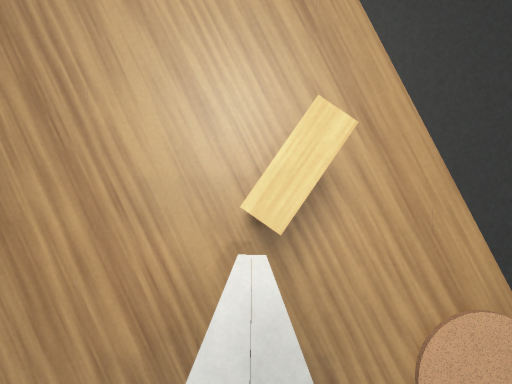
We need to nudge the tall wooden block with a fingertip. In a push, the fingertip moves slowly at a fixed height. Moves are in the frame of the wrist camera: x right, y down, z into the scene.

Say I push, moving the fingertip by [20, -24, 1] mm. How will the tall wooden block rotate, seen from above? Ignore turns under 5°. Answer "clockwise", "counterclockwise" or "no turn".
counterclockwise

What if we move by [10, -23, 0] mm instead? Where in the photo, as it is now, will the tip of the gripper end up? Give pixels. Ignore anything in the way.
[272, 217]
